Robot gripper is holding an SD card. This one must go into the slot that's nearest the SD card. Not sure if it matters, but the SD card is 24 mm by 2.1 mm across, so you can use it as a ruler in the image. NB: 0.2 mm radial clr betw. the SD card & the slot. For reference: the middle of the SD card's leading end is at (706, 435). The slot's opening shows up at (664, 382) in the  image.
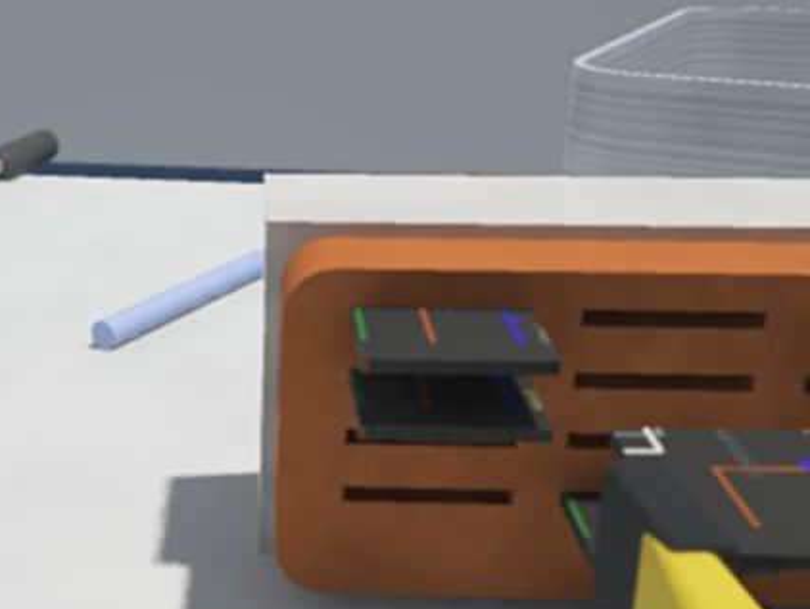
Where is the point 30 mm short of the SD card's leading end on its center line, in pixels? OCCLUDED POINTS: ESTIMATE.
(796, 553)

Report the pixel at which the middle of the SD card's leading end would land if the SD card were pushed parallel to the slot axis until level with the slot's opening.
(668, 386)

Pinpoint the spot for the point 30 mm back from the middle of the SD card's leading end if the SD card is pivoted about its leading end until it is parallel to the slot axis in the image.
(797, 552)

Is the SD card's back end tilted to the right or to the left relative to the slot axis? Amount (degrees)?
left, 0.1°

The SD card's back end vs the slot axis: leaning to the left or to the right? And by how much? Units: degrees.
left, 0.1°

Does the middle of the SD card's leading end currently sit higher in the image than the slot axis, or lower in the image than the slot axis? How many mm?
lower, 1 mm

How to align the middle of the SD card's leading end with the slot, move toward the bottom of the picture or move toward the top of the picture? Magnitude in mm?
up, 1 mm

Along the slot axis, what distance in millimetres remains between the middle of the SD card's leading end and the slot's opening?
17 mm
